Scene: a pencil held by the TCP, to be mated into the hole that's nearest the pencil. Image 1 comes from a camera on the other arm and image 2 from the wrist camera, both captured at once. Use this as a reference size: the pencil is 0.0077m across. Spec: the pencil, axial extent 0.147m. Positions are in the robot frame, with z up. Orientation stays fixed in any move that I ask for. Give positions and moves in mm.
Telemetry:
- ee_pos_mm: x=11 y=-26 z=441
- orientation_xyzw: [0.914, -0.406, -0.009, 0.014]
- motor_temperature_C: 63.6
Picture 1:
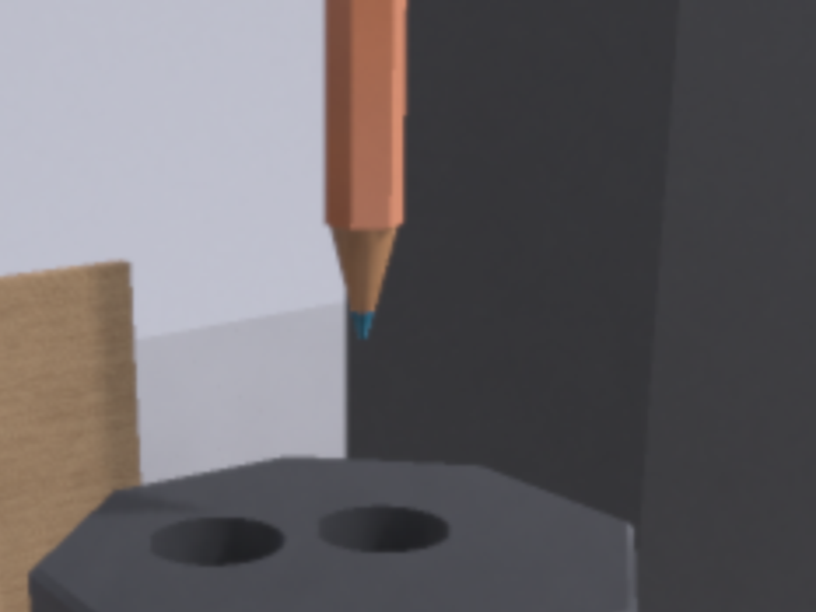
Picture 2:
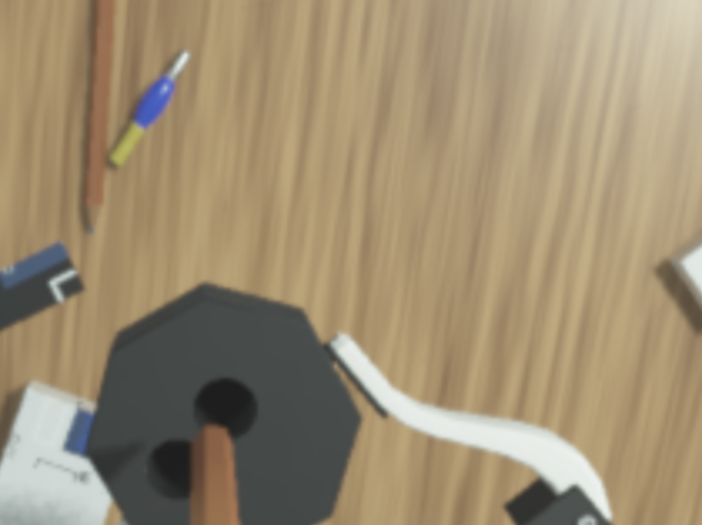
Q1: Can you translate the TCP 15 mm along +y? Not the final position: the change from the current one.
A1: x=0 y=15 z=0
